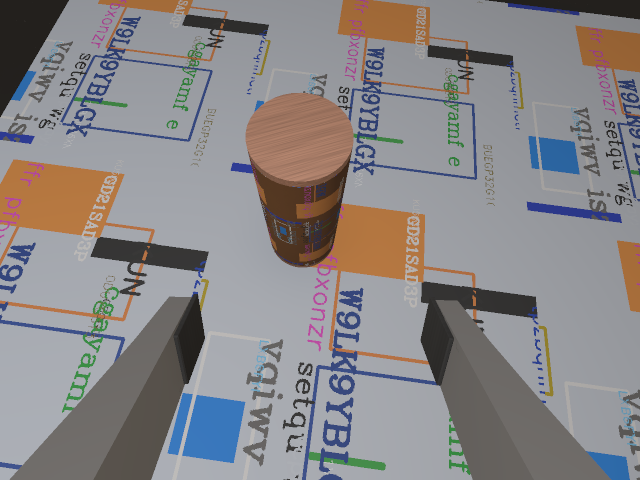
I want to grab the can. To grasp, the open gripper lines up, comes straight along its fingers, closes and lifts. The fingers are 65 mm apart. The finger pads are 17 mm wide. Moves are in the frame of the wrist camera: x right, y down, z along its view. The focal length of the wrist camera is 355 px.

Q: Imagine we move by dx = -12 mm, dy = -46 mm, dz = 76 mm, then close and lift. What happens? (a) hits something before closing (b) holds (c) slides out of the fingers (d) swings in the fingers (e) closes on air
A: c

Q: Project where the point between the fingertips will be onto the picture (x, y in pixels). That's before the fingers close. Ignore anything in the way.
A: [292, 193]

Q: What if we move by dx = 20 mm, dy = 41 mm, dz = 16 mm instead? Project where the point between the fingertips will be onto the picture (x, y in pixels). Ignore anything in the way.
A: [374, 431]

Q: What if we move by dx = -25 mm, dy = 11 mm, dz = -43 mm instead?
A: [164, 440]
